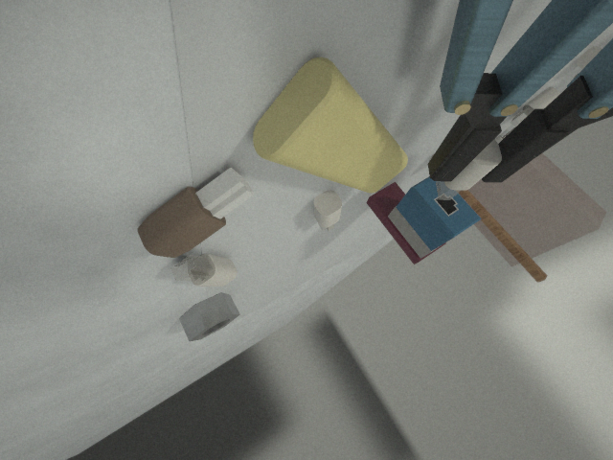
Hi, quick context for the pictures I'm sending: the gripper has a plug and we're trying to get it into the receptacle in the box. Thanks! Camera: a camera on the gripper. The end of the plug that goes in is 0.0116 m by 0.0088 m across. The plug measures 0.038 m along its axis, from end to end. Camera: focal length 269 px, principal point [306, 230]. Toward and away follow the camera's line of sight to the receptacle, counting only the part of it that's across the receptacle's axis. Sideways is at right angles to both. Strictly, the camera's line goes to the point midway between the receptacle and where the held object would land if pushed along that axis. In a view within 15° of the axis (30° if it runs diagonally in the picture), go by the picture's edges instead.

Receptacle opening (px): [446, 204]
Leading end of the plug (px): [442, 191]
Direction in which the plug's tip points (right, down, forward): [-0.01, 0.34, 0.94]
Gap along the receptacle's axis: 15 mm
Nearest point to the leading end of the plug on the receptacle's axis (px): [459, 193]
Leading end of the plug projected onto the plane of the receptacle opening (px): [431, 202]

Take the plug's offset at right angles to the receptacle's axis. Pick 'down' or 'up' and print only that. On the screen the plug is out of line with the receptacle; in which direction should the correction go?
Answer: down

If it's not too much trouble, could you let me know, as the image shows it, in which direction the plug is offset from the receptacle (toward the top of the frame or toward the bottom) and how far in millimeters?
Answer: Toward the top of the frame, 7 mm

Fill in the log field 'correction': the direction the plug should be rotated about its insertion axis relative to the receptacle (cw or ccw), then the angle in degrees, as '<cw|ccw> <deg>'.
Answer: ccw 33

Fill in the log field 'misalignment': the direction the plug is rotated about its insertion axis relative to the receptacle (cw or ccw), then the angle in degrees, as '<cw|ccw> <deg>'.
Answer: cw 33

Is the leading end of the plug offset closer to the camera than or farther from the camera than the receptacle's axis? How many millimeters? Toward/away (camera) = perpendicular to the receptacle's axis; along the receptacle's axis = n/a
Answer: 6 mm closer
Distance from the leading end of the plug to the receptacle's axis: 10 mm
